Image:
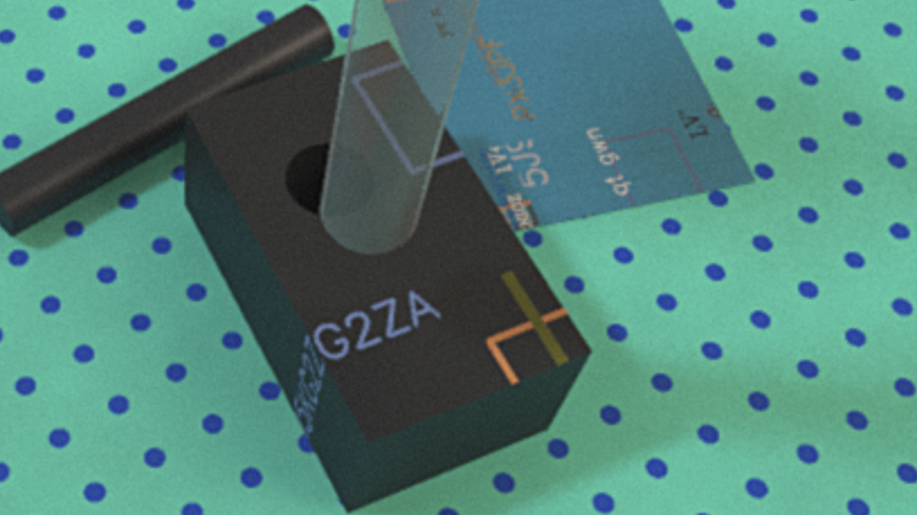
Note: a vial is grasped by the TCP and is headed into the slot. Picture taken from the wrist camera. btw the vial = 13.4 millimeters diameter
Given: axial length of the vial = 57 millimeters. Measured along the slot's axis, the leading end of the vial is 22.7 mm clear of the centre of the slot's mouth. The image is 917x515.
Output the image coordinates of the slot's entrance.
[329, 179]
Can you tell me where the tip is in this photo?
[368, 216]
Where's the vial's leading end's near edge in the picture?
[361, 252]
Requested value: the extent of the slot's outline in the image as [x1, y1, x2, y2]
[284, 143, 374, 216]
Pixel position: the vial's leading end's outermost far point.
[374, 181]
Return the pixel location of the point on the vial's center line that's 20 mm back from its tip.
[387, 128]
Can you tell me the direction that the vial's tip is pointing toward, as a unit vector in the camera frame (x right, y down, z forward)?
[-0.01, 0.48, 0.88]
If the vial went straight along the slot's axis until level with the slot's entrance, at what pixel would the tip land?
[349, 299]
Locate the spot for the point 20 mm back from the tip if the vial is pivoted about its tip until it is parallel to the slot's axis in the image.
[387, 128]
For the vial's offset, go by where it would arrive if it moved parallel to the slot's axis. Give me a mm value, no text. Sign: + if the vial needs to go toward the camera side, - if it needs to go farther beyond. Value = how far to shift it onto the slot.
-22
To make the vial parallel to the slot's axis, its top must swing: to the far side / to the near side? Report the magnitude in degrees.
0 degrees
